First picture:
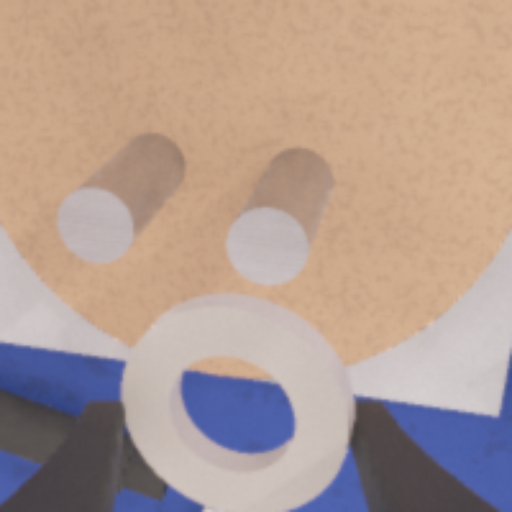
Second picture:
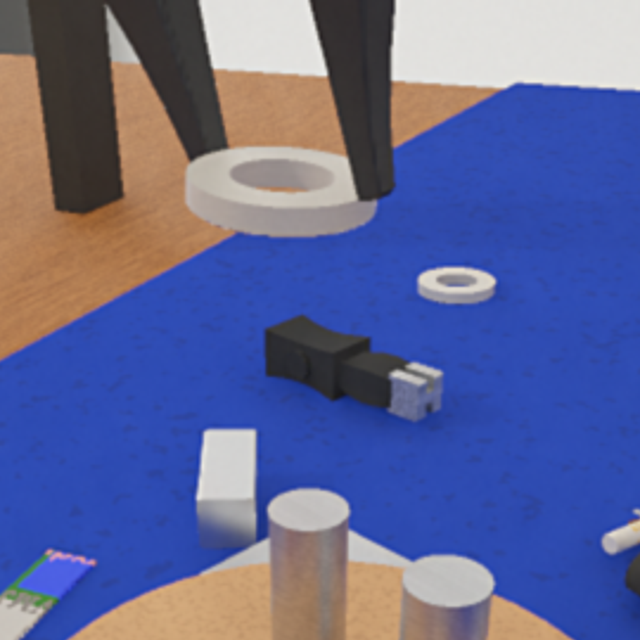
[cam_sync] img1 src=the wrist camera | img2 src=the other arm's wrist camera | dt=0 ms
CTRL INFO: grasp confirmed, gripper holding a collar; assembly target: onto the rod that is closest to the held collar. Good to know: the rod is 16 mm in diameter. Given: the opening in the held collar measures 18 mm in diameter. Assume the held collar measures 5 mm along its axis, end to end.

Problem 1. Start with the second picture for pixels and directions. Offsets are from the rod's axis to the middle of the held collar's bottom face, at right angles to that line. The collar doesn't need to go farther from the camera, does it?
No, it doesn't.
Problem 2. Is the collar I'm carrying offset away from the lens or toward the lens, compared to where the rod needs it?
It's offset away from the lens.
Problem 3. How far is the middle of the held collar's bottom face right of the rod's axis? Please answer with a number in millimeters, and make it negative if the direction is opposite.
-5
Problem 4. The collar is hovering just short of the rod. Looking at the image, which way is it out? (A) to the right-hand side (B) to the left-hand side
B
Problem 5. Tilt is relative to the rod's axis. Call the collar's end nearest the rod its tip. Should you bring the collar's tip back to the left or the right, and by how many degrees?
The right, 4°
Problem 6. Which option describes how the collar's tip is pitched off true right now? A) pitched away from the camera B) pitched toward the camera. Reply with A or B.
A
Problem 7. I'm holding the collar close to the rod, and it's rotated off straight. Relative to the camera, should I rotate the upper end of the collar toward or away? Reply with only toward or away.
away
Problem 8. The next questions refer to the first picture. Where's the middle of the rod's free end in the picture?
(267, 247)
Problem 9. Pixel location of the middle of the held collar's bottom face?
(241, 398)
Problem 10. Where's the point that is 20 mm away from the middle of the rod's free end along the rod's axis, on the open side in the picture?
(247, 287)
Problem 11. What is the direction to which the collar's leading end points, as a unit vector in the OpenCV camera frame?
[0.32, -0.38, 0.86]
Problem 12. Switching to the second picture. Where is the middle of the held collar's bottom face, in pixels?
(280, 203)
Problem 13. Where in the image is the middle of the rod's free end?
(308, 509)
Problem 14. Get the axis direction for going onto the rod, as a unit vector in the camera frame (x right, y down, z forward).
[0.03, 0.83, 0.56]
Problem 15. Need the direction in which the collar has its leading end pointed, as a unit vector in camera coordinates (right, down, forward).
[-0.04, 0.79, 0.61]
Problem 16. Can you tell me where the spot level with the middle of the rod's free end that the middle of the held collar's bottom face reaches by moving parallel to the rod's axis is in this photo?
(285, 498)
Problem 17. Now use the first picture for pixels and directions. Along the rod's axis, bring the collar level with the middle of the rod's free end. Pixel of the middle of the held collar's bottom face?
(300, 249)
